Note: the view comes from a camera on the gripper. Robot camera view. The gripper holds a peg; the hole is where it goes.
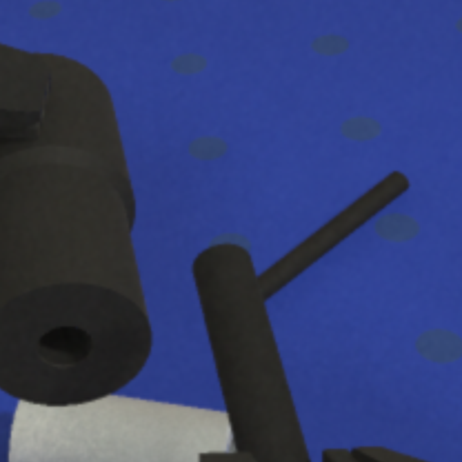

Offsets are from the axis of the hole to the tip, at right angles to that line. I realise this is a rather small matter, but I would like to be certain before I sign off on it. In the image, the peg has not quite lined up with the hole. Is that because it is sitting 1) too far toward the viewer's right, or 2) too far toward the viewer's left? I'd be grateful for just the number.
1
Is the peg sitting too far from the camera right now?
No
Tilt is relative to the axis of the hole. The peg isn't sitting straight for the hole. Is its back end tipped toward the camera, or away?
Away
